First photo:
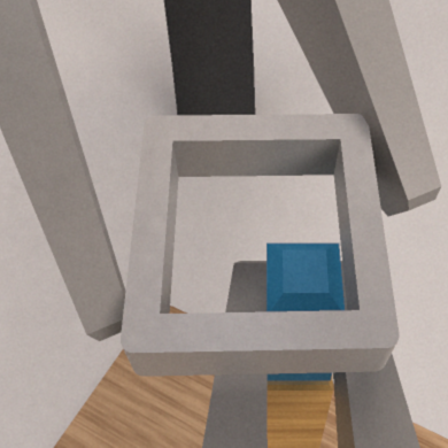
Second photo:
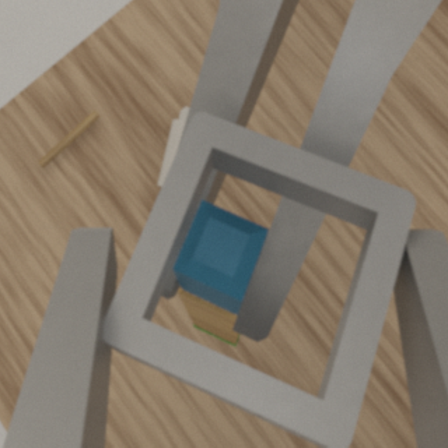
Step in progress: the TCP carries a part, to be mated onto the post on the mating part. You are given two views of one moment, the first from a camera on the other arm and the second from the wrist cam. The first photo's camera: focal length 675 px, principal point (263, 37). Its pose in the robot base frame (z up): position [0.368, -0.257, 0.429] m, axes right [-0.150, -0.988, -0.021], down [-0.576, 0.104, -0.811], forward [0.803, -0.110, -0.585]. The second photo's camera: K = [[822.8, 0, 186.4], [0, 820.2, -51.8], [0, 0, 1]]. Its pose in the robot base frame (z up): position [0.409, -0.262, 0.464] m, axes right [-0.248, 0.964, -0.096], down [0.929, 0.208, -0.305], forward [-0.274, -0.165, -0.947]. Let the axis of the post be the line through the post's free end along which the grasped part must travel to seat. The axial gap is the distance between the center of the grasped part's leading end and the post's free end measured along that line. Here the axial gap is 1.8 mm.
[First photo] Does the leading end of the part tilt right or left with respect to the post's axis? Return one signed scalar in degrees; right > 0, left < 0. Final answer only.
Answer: -1
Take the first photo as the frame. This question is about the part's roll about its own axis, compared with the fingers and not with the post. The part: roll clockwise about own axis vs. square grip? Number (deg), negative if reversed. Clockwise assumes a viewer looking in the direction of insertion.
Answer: 22
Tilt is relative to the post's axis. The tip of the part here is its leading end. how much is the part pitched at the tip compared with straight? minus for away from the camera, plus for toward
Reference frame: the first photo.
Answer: -3°
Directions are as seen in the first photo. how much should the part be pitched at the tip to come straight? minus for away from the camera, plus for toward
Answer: +3°
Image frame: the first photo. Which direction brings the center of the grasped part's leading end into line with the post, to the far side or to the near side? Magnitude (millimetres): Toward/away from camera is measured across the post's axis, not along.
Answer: near side, 1.3 mm
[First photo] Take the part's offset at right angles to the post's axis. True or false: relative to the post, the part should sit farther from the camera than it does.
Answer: False
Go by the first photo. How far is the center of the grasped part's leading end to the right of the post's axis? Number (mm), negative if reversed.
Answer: -5.5
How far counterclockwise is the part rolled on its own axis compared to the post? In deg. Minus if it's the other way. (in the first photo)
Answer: 1
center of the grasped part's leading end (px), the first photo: (257, 250)
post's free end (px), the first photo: (305, 271)
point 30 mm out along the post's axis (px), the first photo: (321, 111)
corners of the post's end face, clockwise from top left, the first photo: (282, 250), (326, 250), (328, 293), (283, 293)
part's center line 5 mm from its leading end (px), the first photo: (258, 232)
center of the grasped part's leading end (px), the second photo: (260, 277)
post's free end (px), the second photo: (221, 246)
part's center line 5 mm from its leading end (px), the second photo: (262, 269)
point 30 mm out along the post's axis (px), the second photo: (219, 193)
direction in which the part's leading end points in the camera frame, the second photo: [0.03, 0.52, 0.85]
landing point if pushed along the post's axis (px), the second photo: (259, 279)
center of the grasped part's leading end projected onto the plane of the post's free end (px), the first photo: (257, 257)
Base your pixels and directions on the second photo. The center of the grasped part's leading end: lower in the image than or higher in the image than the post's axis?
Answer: lower
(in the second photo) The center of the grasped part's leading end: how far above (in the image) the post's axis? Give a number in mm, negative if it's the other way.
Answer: -3.6
